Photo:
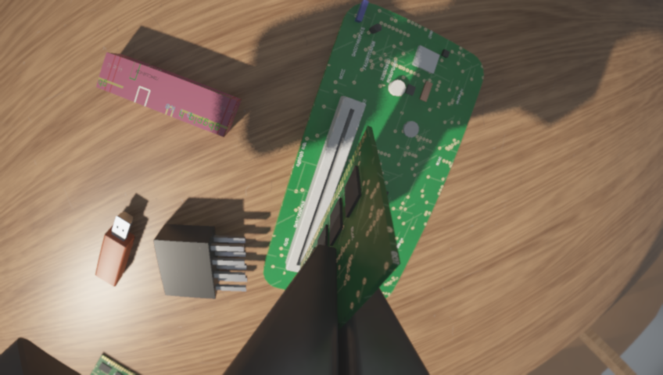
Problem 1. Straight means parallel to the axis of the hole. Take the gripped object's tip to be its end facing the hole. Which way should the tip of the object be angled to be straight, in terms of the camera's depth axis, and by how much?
Away from the camera, 16°

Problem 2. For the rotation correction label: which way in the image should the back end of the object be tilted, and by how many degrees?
Right, 15°

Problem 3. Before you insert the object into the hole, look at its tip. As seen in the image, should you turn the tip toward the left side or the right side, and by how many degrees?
The left side, 15 degrees

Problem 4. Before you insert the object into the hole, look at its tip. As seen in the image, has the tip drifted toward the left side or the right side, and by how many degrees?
The right side, 15 degrees
